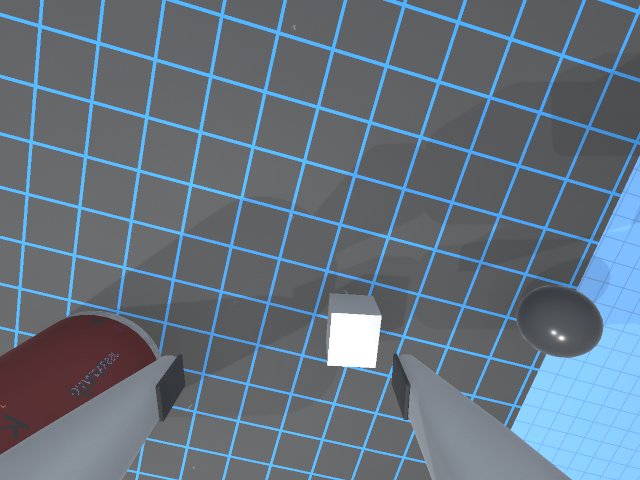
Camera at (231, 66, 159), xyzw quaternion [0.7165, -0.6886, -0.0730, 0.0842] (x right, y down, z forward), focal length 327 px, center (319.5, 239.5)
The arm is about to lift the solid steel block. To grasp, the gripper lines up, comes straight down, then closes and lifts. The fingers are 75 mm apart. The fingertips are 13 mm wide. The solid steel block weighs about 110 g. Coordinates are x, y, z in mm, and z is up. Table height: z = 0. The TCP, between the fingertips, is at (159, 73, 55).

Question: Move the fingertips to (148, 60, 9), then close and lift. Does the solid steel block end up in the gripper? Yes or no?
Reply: Yes

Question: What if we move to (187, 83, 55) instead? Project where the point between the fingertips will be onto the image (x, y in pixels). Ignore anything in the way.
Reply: (262, 296)

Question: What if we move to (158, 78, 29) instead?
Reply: (283, 335)

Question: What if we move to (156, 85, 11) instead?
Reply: (271, 320)

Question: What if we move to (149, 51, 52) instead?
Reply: (347, 390)
